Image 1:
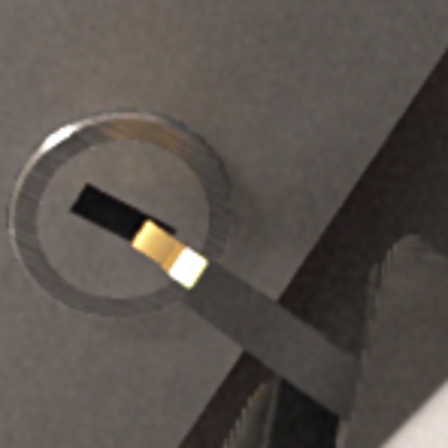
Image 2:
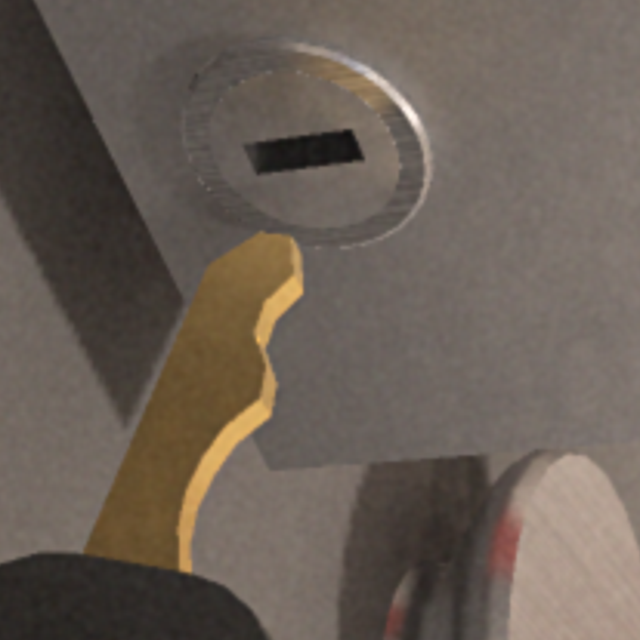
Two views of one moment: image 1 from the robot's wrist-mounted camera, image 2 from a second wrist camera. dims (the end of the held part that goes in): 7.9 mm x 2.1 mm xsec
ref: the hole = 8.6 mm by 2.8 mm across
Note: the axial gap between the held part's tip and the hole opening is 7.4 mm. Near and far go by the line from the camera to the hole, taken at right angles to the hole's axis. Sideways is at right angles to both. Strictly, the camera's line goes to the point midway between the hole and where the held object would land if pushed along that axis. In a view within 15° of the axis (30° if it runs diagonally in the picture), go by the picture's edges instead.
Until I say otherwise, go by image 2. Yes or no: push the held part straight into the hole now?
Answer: No. Tilt the held part's tail end 17° towards the camera, pivoting on its tip. Roll it 7° counterclockwise, as seen from its tail end. Shift the held part 1.1 mm left and 1.8 mm towards the camera. Then slide it straight in.
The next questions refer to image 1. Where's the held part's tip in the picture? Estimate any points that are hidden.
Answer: (150, 239)
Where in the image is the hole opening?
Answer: (123, 220)
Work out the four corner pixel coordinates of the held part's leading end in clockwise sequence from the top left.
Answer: (147, 220), (169, 235), (154, 257), (131, 243)
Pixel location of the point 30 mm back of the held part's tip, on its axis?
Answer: (324, 363)
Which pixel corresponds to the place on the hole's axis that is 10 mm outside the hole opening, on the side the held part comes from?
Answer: (136, 273)
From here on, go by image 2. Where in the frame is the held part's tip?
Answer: (280, 242)
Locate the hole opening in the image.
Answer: (303, 151)
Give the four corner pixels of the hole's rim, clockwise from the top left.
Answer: (241, 143), (352, 128), (366, 160), (256, 174)
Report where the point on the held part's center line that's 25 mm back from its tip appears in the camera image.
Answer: (140, 577)
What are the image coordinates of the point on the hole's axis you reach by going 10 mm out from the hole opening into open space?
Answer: (262, 243)
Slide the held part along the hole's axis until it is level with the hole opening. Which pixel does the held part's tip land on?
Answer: (309, 175)
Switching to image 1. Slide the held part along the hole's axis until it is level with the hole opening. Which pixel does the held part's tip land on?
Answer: (140, 201)
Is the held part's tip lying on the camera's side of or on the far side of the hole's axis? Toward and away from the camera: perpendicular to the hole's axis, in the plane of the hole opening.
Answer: Camera's side
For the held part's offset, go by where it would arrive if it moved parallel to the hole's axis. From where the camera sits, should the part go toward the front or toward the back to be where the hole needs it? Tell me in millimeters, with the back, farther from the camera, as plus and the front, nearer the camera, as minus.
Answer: +1.3 mm
